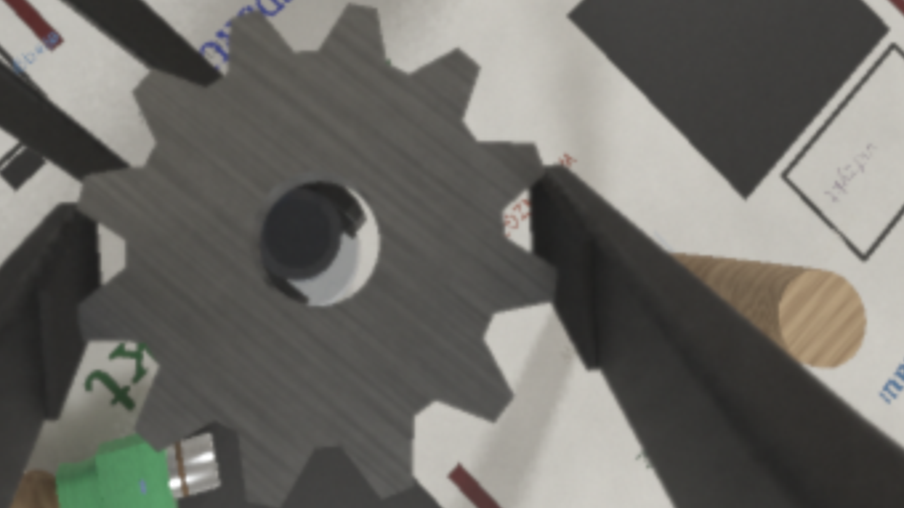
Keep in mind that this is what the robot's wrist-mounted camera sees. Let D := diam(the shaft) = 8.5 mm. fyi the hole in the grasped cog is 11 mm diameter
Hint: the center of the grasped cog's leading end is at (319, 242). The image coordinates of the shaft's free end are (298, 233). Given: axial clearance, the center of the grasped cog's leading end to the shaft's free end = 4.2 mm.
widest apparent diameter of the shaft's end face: 70 px
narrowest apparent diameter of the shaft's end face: 66 px
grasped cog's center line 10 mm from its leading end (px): (316, 238)
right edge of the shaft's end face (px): (331, 233)
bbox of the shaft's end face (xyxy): [264, 199, 331, 268]
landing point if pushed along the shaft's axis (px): (319, 244)

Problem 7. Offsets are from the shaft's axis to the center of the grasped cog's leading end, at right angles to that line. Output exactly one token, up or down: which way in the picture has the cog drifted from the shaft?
down

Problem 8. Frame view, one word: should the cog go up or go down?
up

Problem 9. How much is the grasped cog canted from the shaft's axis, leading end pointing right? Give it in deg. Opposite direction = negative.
1.6
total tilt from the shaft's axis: 1.6 deg
